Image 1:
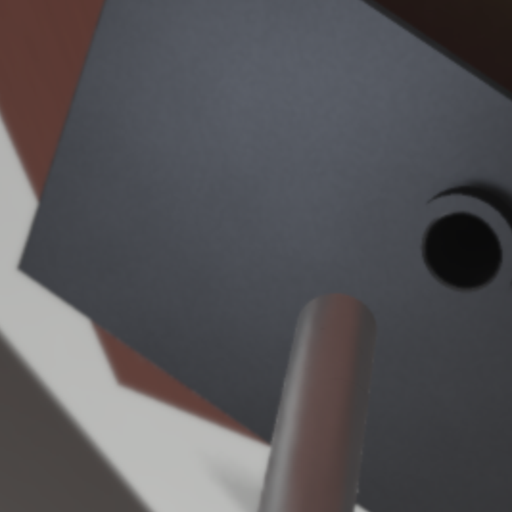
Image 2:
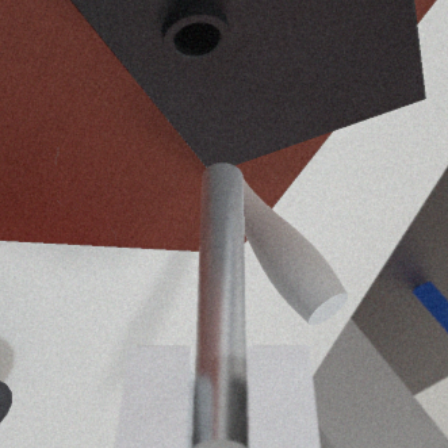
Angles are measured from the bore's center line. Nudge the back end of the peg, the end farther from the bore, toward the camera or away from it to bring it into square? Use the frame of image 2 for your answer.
Away from it

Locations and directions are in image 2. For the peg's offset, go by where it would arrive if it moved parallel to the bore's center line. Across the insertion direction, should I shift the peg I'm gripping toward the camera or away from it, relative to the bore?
I should shift it toward the camera.

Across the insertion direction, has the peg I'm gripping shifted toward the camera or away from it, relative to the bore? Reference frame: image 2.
It has shifted away from the camera.

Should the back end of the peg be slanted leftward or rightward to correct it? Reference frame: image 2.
It should be slanted rightward.

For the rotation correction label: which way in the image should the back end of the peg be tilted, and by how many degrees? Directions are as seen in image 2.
Right, 7.8°

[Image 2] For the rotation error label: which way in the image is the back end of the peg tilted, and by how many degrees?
Left, 7.8°
